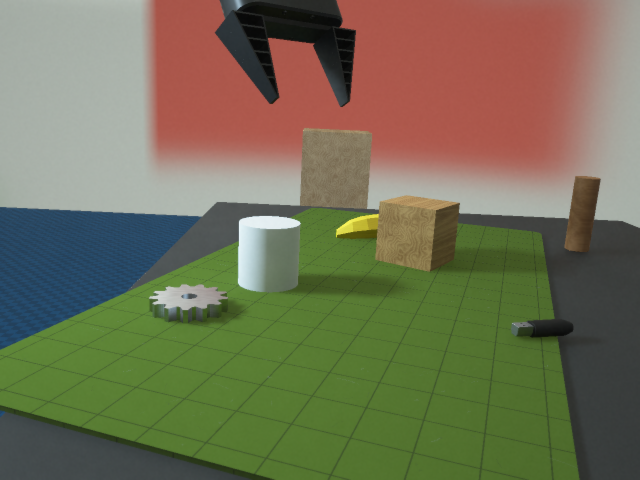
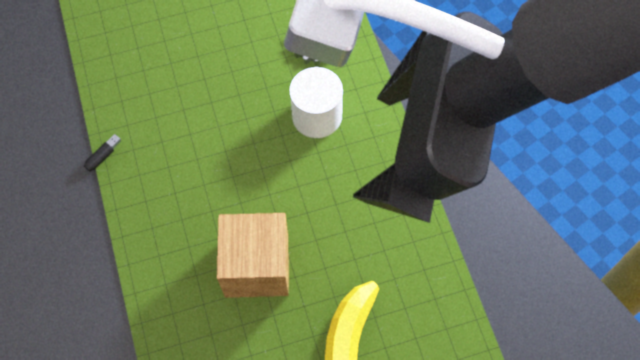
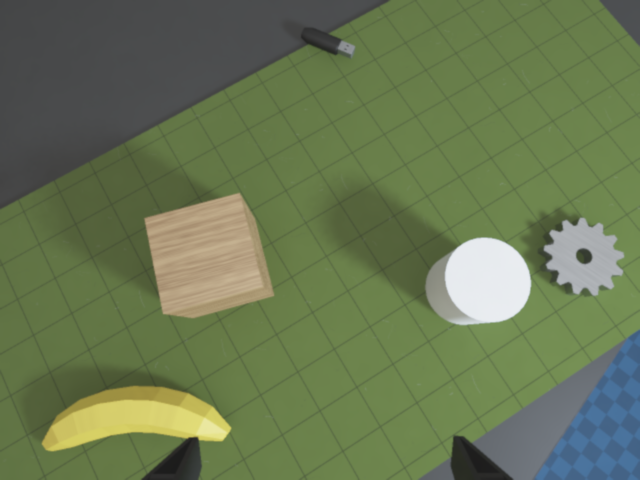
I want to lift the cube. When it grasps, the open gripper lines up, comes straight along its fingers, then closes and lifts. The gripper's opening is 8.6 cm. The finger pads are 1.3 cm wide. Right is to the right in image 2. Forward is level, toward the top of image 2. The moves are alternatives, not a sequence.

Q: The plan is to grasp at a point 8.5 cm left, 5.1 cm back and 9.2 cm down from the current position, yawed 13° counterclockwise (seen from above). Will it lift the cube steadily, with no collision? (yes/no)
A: yes

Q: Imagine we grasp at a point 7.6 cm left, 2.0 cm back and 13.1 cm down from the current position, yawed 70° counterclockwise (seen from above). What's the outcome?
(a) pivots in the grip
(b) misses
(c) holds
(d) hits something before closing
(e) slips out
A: e

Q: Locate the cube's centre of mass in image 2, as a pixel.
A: (254, 256)

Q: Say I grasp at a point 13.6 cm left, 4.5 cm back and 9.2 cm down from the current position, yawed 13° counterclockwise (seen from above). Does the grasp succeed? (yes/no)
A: yes

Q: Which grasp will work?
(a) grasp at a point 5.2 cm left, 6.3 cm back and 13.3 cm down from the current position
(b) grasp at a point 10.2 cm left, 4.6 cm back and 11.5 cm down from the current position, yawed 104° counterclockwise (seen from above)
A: (b)

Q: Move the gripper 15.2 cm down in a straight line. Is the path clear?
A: No
